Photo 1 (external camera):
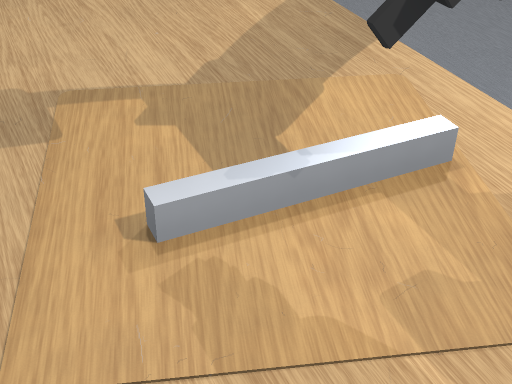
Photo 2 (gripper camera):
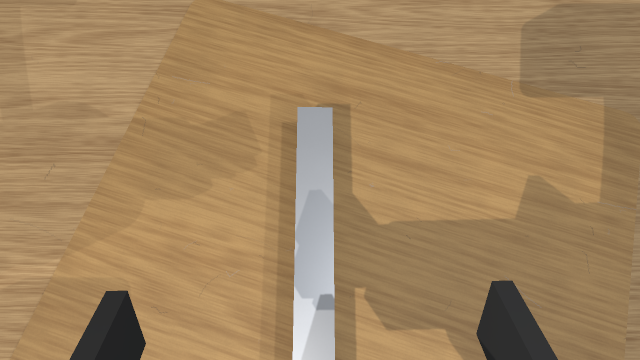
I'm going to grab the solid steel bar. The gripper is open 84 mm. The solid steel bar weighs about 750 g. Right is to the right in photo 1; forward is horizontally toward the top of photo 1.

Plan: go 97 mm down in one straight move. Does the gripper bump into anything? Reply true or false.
false
